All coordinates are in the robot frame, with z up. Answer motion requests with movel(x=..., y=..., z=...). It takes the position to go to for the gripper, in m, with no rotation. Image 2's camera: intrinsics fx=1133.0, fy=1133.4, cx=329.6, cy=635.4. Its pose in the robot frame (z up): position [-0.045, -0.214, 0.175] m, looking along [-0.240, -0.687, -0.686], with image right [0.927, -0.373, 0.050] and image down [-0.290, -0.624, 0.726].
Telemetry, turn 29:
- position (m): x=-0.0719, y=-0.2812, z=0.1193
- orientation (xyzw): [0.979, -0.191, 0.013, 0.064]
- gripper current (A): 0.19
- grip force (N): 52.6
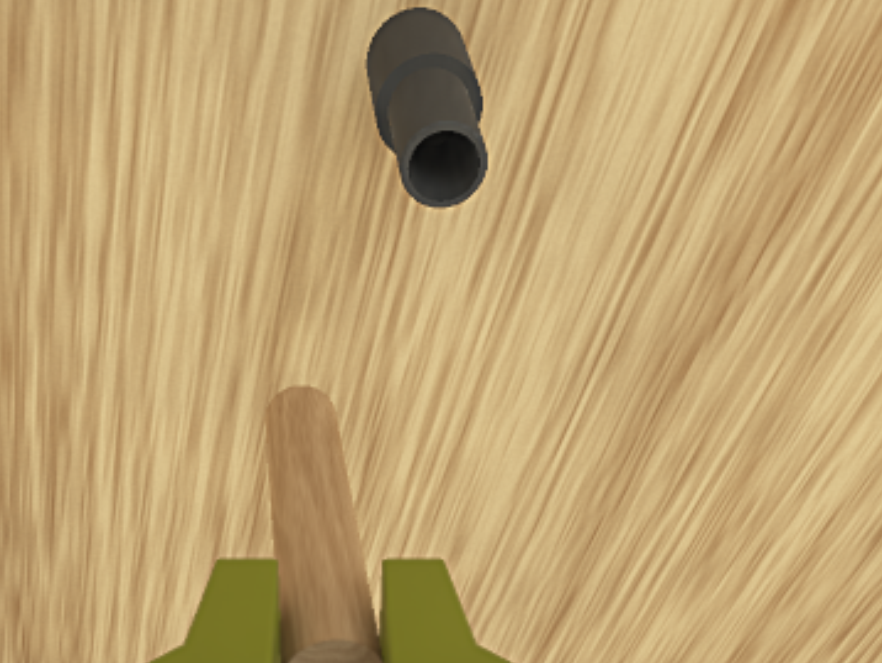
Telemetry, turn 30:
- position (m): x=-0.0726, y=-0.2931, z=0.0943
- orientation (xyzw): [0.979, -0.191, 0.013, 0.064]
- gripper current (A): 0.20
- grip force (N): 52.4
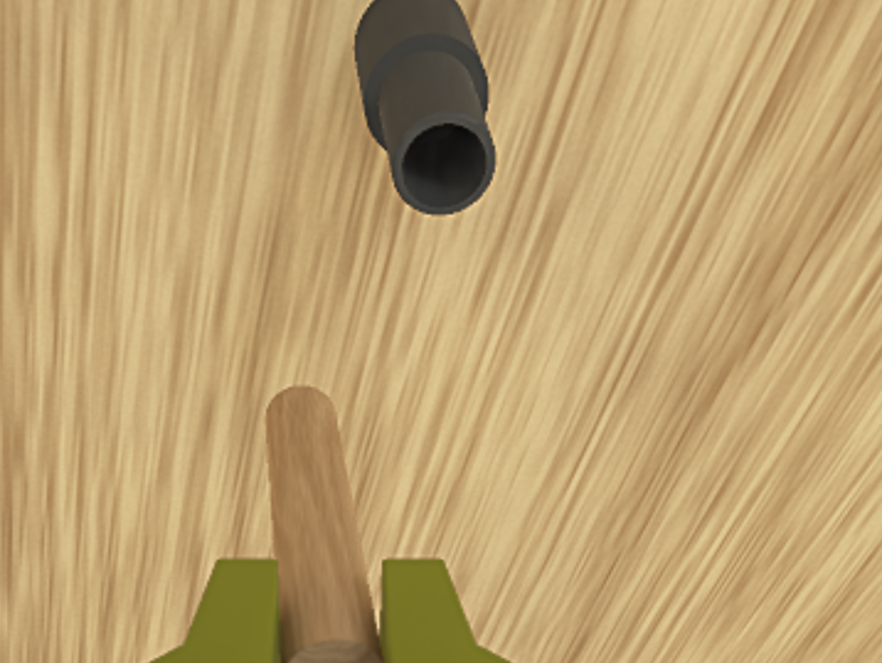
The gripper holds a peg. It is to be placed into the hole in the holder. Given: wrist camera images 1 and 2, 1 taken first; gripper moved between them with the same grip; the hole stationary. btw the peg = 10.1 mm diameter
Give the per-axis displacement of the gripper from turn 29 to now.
x=-0.0007, y=-0.0119, z=-0.0250
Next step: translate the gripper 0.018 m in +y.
movel(x=-0.0726, y=-0.2751, z=0.0943)
